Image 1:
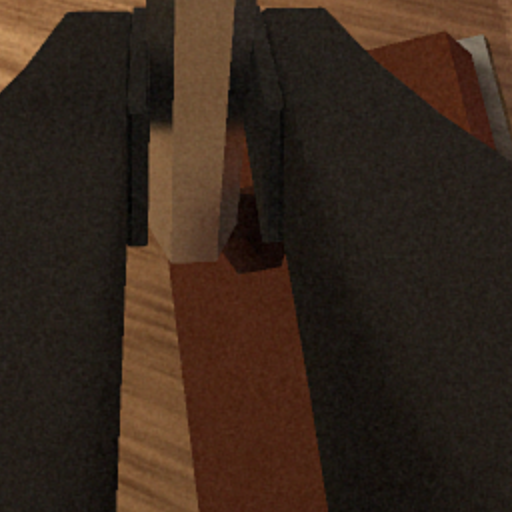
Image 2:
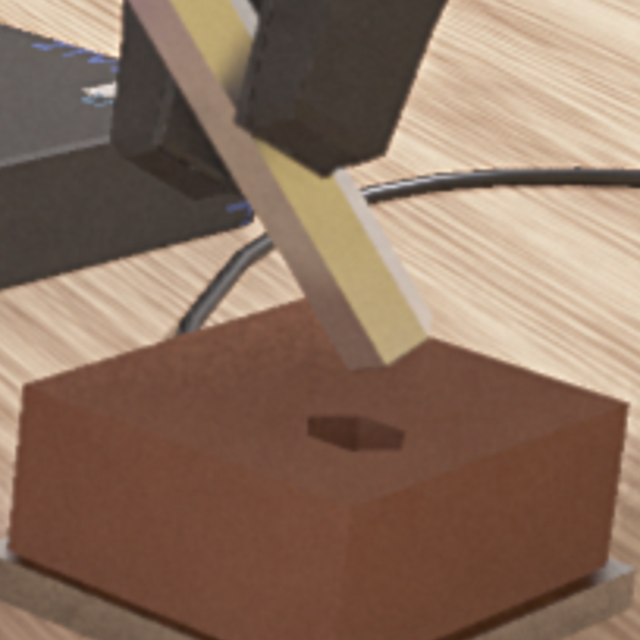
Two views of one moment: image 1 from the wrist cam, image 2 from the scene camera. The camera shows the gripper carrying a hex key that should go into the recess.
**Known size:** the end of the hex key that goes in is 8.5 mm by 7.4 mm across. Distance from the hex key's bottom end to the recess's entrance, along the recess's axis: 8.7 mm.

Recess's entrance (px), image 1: (253,228)
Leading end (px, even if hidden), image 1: (192,227)
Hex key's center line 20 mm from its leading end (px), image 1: (197,111)
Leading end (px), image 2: (393,347)
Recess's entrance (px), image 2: (354,432)
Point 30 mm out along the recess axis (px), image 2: (395,95)
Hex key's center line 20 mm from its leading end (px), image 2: (276,149)
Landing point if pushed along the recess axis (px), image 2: (381,444)
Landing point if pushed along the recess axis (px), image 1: (225,228)

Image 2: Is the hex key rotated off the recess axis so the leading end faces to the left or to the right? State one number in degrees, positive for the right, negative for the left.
35

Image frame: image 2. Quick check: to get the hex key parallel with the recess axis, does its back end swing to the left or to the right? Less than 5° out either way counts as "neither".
Right

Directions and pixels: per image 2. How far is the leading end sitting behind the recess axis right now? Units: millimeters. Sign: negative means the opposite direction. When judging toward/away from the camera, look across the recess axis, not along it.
-2

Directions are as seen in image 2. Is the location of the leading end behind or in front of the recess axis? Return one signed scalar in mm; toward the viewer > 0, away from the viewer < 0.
2

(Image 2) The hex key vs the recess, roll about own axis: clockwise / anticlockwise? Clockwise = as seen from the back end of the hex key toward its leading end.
Clockwise
